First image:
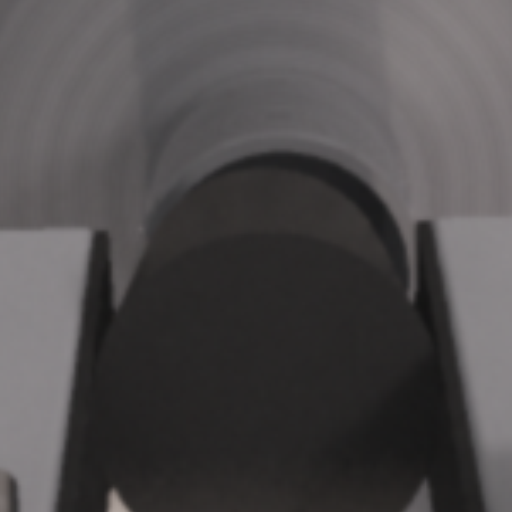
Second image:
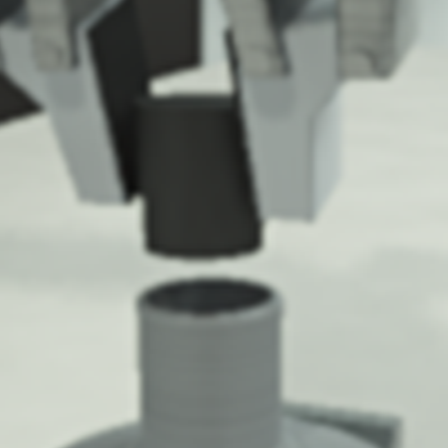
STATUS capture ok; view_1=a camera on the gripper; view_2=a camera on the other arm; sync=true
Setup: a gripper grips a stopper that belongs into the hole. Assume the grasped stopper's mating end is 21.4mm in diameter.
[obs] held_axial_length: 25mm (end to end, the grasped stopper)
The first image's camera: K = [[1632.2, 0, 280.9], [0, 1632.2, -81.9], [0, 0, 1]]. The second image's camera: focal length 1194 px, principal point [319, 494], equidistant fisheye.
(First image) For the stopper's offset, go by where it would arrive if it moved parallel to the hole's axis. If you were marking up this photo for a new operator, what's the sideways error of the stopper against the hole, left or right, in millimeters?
Left, 1.4 mm
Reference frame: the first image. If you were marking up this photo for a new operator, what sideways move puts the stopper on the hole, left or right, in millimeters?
Right, 1.4 mm
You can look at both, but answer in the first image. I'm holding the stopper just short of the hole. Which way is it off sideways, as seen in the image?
Left.
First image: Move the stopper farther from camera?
Yes
